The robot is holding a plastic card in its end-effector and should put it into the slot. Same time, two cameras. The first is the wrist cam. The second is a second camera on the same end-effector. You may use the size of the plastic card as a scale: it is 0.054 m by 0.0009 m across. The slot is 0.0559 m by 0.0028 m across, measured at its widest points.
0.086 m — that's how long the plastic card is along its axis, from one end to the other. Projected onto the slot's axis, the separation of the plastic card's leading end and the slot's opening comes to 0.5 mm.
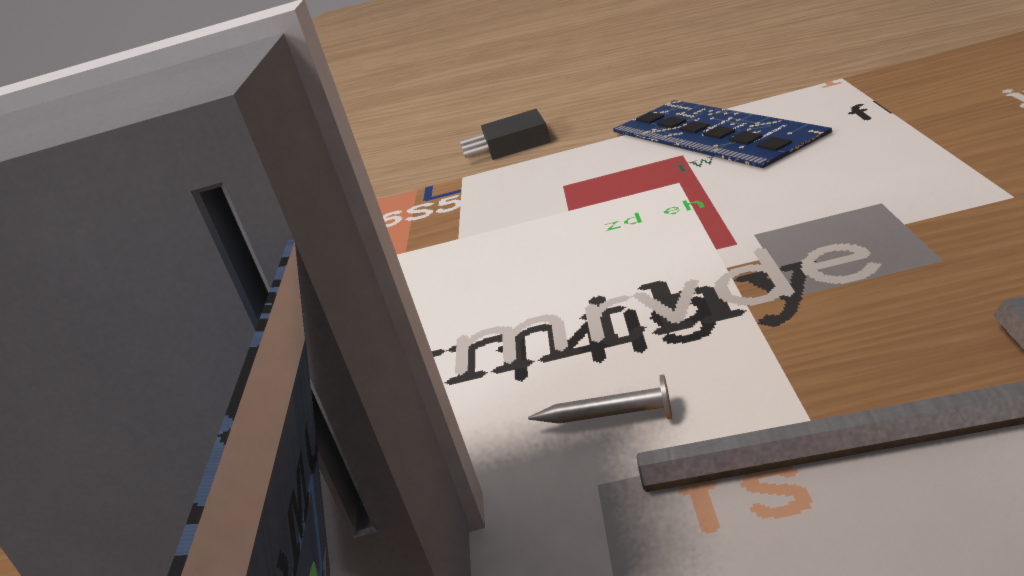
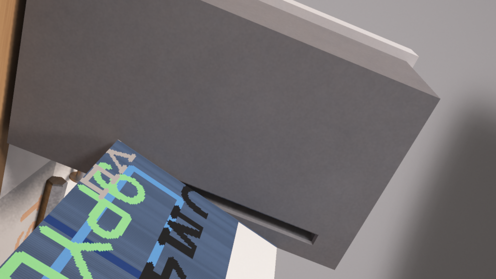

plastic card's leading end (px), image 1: (311, 421)
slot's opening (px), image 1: (294, 379)
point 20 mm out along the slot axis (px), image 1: (269, 474)
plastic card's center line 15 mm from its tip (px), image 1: (297, 491)
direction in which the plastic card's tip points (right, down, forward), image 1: [-0.09, -0.44, 0.90]
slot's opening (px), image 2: (222, 203)
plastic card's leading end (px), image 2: (199, 195)
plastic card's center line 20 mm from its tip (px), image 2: (181, 241)
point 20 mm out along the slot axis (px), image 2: (207, 248)
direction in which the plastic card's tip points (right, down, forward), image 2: [0.12, -0.42, 0.90]
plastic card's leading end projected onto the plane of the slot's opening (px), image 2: (200, 194)
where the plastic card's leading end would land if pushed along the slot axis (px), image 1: (311, 419)
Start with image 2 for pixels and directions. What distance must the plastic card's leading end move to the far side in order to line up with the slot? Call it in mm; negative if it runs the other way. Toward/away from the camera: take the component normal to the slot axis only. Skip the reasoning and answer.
0.3
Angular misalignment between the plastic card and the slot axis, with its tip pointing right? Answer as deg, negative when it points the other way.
-1
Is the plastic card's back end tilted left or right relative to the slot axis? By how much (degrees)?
right, 1°
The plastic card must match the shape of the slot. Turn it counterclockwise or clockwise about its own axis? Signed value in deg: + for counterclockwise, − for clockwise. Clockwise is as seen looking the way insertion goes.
15
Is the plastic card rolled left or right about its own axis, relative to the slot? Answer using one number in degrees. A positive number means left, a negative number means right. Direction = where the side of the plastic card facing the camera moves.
-15
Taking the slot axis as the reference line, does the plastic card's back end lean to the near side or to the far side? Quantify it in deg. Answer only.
far side, 1°
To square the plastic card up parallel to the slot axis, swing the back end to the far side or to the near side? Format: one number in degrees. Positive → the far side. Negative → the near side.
-1
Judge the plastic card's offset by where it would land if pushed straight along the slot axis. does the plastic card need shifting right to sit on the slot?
yes
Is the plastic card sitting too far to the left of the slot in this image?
Yes
